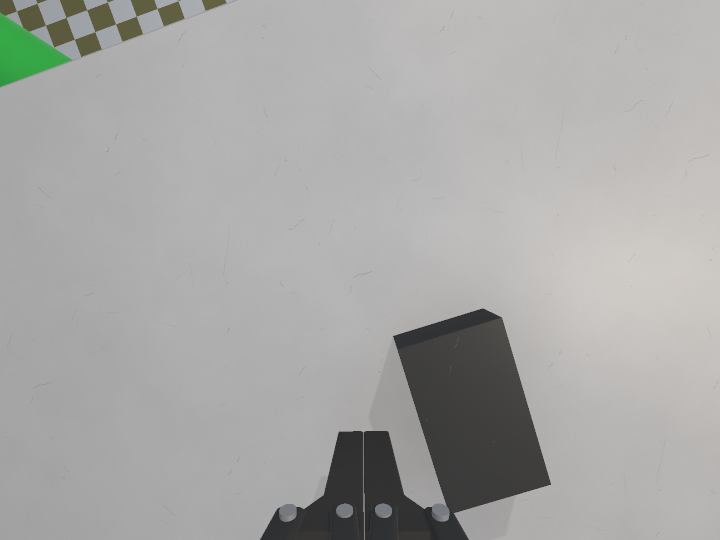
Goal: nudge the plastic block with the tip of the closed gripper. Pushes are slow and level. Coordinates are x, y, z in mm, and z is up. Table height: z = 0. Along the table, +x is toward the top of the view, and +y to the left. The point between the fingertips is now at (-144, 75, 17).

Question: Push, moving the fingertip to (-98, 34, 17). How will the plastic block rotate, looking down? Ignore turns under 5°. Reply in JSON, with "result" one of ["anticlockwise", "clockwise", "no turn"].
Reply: {"result": "clockwise"}

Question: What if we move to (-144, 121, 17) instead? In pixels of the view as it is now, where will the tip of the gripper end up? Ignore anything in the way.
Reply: (248, 444)
